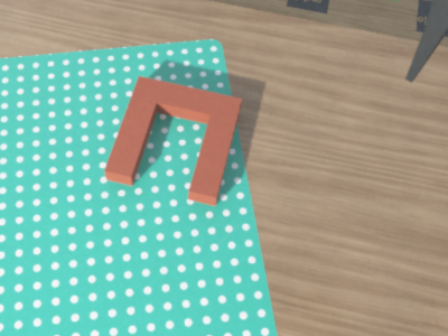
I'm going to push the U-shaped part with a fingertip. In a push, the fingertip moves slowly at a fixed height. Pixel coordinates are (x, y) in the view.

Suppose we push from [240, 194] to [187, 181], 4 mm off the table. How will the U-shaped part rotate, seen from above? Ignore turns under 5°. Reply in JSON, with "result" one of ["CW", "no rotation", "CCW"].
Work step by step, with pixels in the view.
In the view, it goes mostly left.
The center of mass is at [177, 131].
The push's line passes below the center of mass.
Pushing left, below the center of mass, turns it clockwise.
Answer: {"result": "CW"}
